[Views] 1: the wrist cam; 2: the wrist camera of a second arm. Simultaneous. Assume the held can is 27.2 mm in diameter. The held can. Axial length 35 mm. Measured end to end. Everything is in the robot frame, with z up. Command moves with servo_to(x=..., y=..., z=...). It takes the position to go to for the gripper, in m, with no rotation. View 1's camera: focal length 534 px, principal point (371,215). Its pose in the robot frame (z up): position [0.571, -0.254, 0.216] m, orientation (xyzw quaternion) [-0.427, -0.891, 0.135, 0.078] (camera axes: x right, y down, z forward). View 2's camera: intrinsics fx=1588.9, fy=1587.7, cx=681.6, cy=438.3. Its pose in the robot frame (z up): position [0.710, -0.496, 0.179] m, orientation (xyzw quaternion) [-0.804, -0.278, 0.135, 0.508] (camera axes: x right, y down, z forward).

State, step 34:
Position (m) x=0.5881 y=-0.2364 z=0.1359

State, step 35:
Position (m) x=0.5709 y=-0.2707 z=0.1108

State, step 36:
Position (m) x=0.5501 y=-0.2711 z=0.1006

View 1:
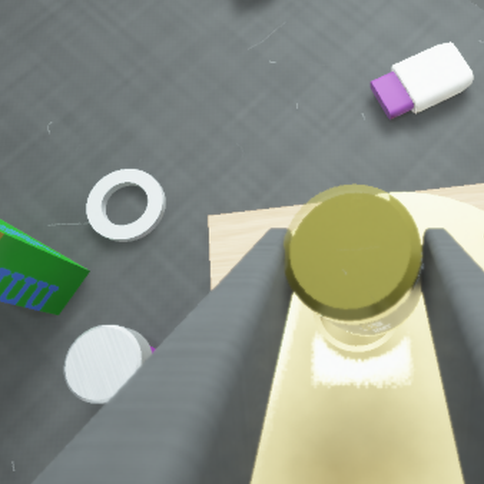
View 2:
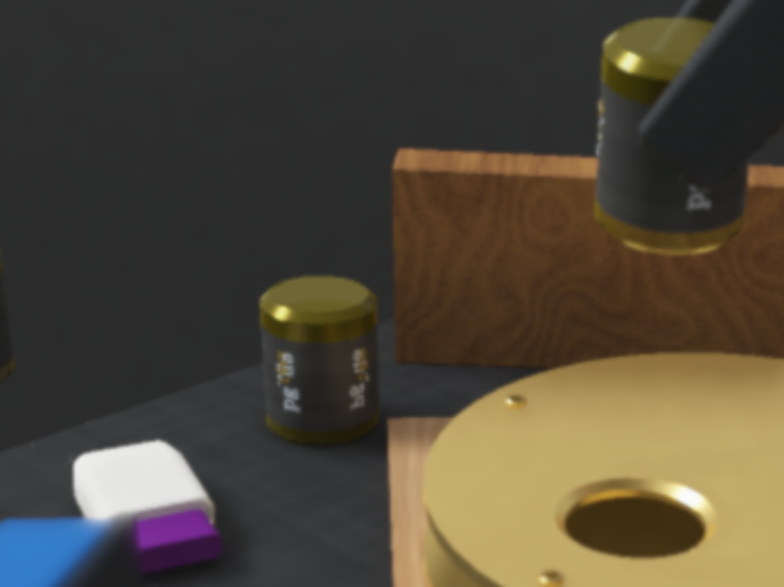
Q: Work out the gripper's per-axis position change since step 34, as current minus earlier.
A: x=-0.0380 y=-0.0347 z=-0.0353

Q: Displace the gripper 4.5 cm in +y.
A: servo_to(x=0.5501, y=-0.2261, z=0.1006)

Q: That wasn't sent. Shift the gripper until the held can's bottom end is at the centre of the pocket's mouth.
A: servo_to(x=0.5497, y=-0.2752, z=0.0407)
